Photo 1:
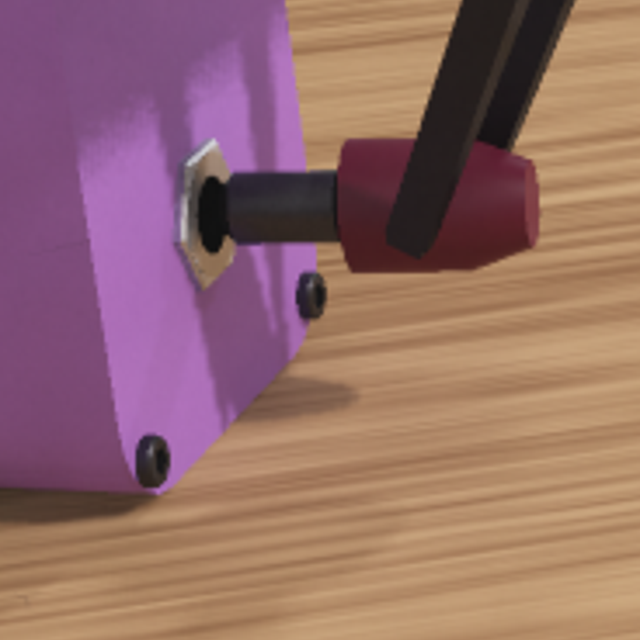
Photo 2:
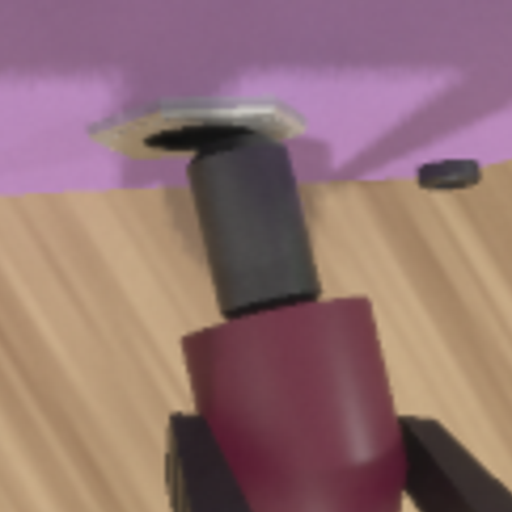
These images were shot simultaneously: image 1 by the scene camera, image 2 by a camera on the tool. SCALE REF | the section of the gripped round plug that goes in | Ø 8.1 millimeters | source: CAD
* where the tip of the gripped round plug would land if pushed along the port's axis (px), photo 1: (220, 208)
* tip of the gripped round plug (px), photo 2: (232, 143)
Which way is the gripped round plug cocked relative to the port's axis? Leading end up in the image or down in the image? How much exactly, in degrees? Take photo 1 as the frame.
down, 3 degrees
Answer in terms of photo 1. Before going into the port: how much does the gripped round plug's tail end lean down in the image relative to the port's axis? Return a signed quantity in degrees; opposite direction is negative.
-3
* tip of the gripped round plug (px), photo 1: (225, 208)
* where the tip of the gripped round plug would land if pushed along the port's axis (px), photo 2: (232, 136)
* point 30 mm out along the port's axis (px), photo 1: (474, 223)
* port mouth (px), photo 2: (199, 137)
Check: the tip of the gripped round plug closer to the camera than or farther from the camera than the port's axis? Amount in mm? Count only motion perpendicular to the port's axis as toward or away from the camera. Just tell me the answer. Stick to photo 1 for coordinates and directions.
farther, 2 mm
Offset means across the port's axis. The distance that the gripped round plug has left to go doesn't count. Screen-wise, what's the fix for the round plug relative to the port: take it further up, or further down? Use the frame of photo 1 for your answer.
Take it further down on the screen.
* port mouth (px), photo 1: (212, 215)
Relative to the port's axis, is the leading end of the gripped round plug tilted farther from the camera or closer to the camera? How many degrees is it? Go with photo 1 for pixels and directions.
closer, 8 degrees
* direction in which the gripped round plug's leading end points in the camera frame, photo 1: [-1.00, 0.02, 0.02]
